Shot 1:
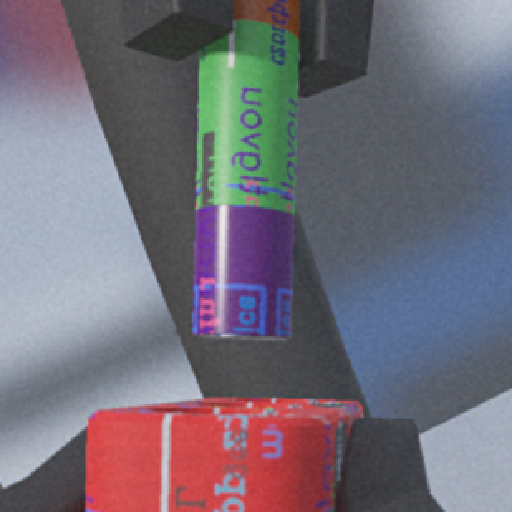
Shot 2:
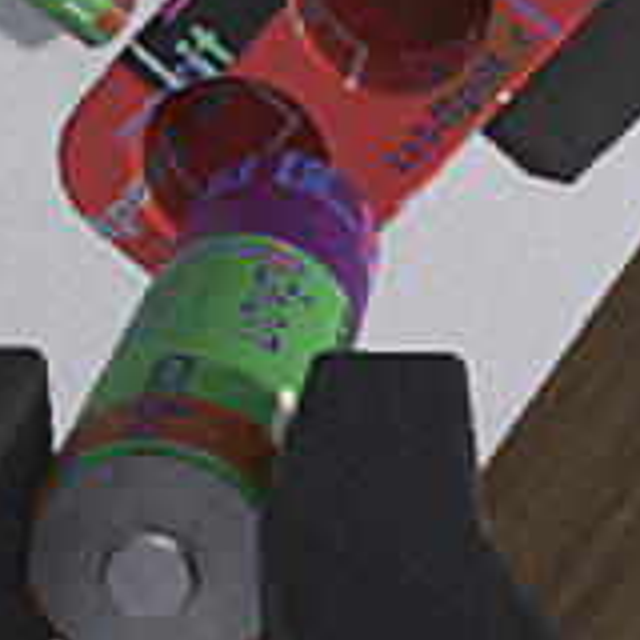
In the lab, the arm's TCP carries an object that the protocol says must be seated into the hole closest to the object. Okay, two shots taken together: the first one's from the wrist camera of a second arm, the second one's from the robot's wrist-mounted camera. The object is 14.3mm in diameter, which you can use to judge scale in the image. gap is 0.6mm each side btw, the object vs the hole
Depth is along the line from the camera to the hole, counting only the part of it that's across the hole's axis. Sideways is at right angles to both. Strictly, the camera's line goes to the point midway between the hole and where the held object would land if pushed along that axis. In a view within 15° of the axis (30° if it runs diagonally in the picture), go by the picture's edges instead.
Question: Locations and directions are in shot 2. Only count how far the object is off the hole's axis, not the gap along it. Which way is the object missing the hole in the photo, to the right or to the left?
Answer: It's missing it to the right.
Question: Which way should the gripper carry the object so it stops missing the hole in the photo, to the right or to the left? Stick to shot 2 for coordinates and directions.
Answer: It should carry it to the left.
